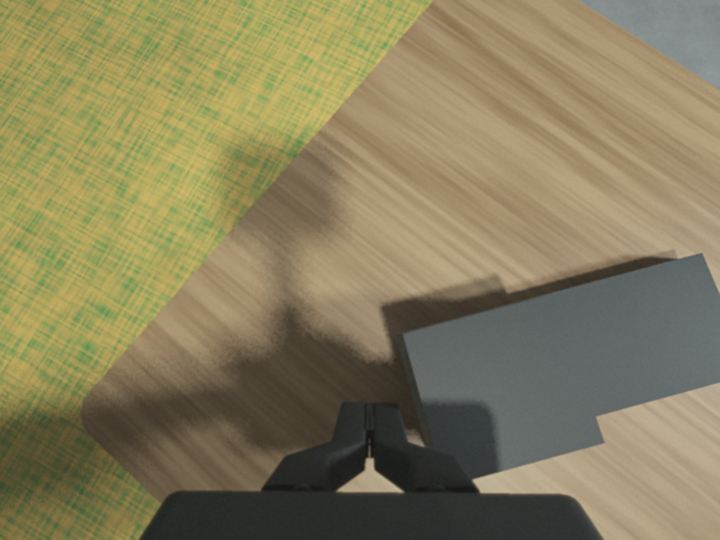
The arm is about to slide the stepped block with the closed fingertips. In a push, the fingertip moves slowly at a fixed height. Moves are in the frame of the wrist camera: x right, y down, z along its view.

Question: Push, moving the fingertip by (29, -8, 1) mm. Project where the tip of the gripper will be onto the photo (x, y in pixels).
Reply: (444, 395)

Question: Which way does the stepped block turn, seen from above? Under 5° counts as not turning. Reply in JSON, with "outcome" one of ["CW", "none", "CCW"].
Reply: {"outcome": "none"}

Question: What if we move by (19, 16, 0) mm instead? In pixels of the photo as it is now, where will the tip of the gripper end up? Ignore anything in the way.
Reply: (418, 456)

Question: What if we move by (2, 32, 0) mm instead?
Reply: (373, 499)

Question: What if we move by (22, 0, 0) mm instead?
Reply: (426, 416)

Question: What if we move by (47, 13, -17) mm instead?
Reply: (507, 474)

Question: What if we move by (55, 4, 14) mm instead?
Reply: (499, 412)
